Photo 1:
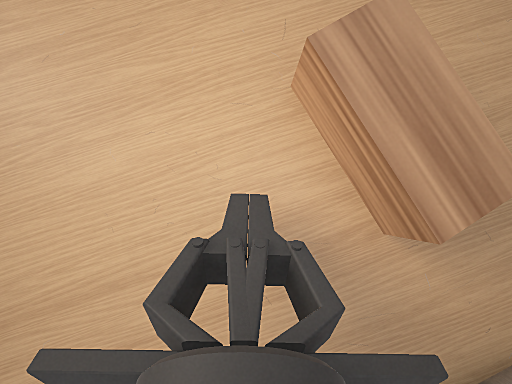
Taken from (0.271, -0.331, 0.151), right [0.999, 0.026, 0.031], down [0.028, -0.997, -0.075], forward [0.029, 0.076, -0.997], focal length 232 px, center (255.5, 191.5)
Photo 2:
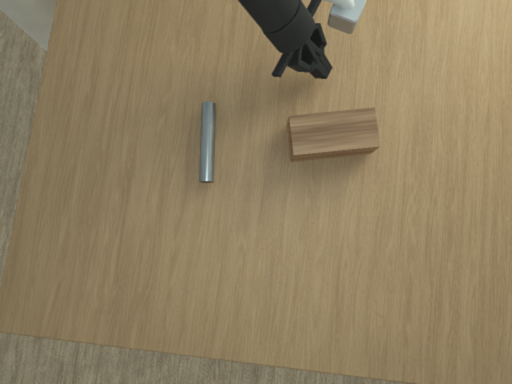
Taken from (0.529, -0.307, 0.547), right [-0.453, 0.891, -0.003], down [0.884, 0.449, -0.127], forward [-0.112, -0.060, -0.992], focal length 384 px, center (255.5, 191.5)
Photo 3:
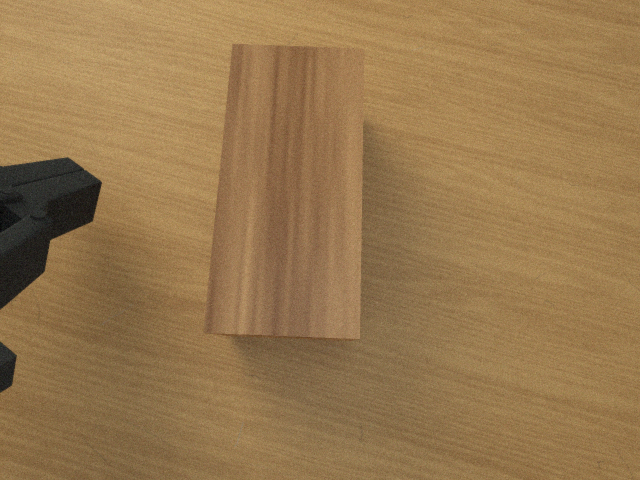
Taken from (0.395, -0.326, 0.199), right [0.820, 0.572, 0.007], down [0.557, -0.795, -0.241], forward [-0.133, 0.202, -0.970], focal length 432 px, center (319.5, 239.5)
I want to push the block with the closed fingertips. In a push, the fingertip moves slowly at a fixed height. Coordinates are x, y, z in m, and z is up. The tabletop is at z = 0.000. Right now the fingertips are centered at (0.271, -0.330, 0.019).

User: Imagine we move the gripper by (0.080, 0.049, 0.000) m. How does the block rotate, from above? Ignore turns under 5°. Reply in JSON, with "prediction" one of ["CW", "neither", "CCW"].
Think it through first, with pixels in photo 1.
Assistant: The push goes from (248, 209) to (384, 131).
In photo 1, it goes mostly right.
The center of mass is at (390, 126). Projected to the push's height, it's at (385, 129).
The push's line passes through the center of mass.
Pushing right, through the center of mass, slides it with almost no turn.
Answer: {"prediction": "neither"}
